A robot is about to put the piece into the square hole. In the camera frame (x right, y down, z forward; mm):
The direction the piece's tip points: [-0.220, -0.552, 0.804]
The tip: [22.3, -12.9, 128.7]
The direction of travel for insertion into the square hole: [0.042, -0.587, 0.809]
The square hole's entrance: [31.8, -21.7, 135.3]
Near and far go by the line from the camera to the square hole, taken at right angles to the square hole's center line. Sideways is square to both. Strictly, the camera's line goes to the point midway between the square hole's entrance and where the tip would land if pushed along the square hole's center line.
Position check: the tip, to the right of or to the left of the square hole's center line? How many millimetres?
Left, 9.7 mm
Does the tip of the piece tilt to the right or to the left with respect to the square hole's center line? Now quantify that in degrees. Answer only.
Left, 15°
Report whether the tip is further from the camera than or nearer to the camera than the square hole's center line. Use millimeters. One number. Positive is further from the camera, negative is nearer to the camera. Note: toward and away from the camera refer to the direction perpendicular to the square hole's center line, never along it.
0.1
